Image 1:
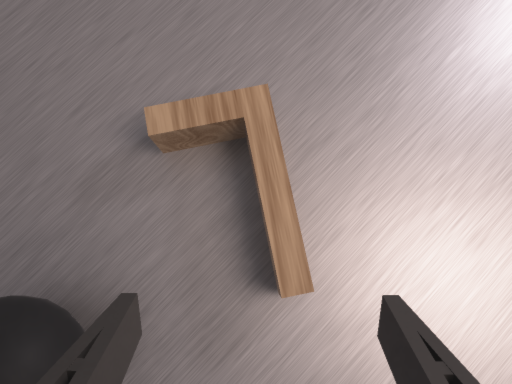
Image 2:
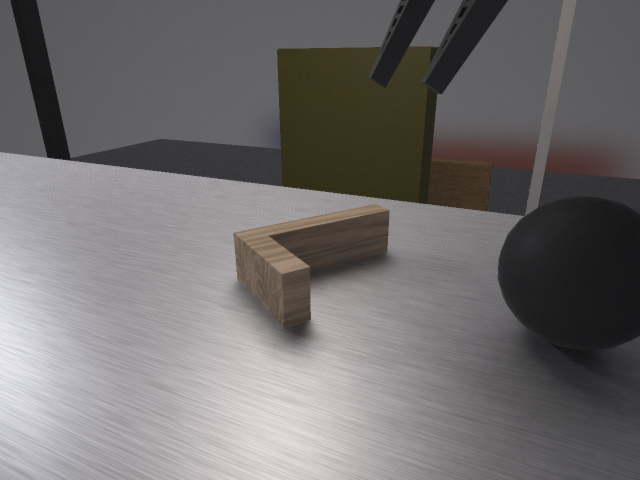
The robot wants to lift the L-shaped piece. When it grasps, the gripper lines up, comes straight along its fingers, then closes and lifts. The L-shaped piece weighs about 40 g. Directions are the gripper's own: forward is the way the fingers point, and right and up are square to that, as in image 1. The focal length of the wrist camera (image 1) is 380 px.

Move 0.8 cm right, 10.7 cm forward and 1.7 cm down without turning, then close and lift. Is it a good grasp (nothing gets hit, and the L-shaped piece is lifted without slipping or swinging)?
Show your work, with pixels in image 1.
Open fingertips: [218, 212] and [330, 213]
Their height above the table: 0.7 cm
Way in: clear.
The fingers overlap it by 3.0 cm from their tips.
Width at the pads: 1.9 cm
Once gripped, the pads press on it head-on.
Weight: about 40 g
Center of mass: [248, 169]
The pads can hold that.
Answer: Yes.

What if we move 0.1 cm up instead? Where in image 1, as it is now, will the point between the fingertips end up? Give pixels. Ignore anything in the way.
[259, 312]

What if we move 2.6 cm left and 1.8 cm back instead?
[129, 368]

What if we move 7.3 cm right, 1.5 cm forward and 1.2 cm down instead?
[510, 319]

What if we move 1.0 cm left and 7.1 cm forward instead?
[236, 208]

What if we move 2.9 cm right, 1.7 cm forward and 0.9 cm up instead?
[362, 249]

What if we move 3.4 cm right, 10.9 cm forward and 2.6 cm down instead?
[322, 227]
